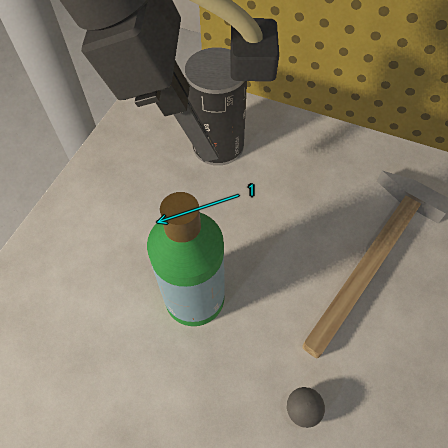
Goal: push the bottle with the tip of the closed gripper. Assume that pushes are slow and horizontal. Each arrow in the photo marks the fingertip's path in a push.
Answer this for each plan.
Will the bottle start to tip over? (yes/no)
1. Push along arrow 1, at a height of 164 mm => yes
